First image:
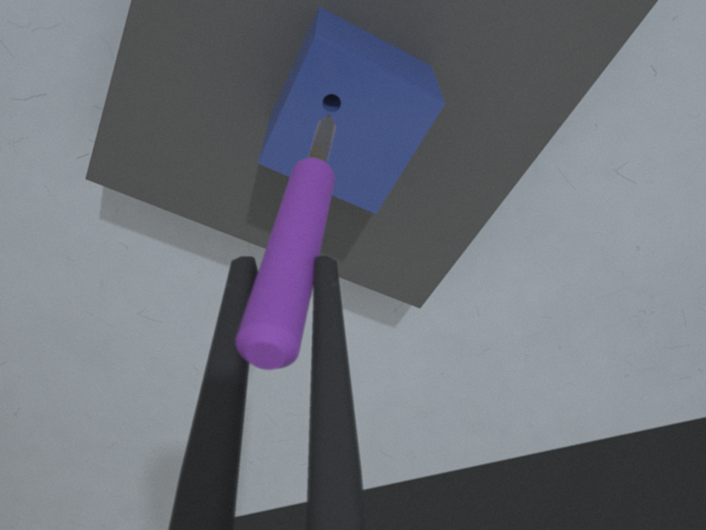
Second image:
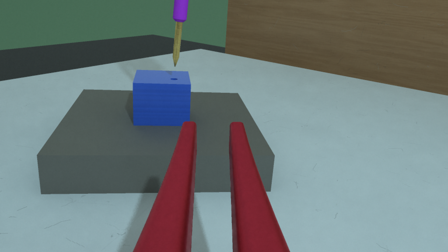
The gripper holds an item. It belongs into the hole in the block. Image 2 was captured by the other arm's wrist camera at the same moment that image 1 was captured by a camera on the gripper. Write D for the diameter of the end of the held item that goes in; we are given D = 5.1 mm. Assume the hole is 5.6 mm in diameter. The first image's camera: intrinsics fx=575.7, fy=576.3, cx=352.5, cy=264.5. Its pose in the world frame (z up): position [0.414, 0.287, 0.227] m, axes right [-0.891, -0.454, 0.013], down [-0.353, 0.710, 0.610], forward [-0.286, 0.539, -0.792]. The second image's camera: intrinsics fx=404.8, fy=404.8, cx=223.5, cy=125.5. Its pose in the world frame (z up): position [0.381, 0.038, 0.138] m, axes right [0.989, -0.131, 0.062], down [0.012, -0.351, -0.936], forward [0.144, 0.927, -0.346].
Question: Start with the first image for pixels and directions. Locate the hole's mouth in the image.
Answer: [331, 103]

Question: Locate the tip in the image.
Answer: [329, 115]

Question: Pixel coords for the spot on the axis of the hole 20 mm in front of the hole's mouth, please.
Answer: [330, 131]

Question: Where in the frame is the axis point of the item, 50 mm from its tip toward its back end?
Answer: [304, 209]

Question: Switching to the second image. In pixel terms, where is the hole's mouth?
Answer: [173, 79]

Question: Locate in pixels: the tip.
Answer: [174, 66]

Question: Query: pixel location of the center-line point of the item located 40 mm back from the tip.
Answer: [180, 13]

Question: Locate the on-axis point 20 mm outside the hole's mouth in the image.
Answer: [174, 53]

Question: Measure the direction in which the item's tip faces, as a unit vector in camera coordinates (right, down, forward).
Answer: [-0.13, 0.95, 0.29]

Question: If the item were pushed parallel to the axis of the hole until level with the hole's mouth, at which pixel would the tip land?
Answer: [174, 79]

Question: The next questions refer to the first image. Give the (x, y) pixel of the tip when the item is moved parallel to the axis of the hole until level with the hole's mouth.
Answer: [330, 102]

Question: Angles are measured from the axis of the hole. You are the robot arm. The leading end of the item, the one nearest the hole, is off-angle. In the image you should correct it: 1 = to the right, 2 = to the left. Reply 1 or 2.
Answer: 2

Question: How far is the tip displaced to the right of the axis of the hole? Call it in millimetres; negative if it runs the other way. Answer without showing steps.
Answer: -0.4

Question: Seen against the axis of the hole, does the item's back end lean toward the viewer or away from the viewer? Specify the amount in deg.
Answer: away, 1 degree

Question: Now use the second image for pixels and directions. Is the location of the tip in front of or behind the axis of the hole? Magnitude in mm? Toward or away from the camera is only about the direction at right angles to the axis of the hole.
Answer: in front, 0.1 mm

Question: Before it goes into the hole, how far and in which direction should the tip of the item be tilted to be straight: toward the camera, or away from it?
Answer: 3° away from the camera
